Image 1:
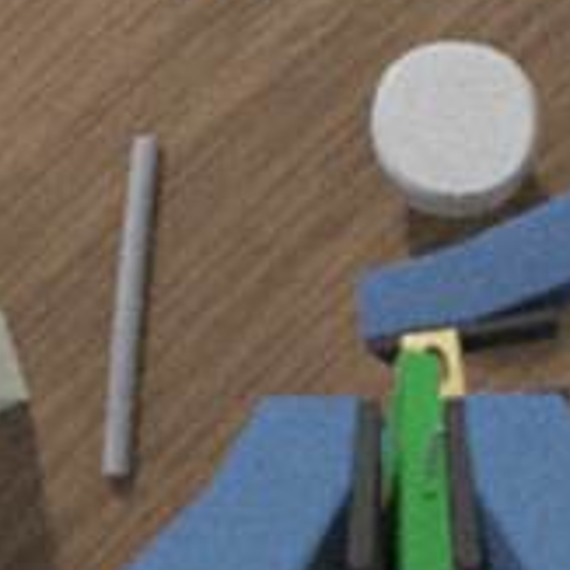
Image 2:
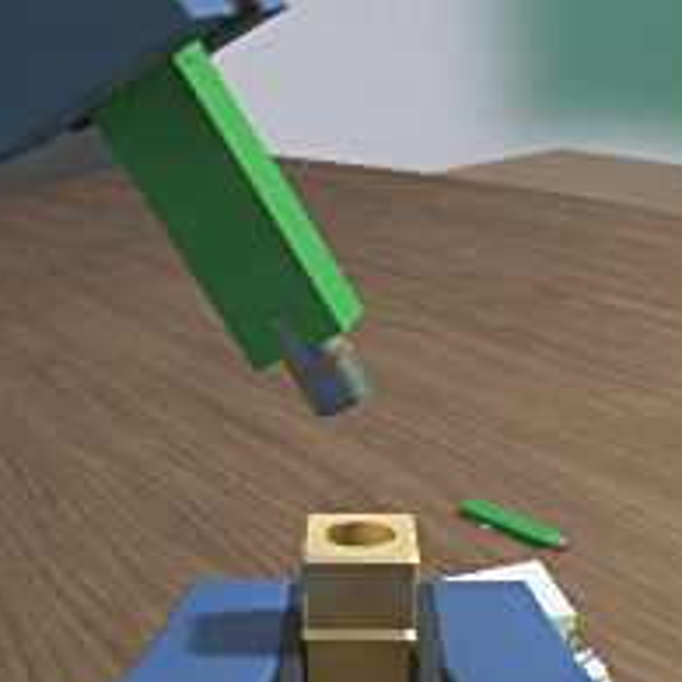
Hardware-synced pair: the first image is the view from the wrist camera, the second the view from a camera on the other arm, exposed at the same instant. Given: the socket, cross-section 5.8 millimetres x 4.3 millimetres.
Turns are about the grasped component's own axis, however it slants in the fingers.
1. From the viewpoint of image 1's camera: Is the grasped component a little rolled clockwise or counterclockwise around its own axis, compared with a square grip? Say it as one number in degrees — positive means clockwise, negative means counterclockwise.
+15
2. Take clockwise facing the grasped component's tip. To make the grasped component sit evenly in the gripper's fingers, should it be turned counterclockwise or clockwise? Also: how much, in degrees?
Clockwise, 15°
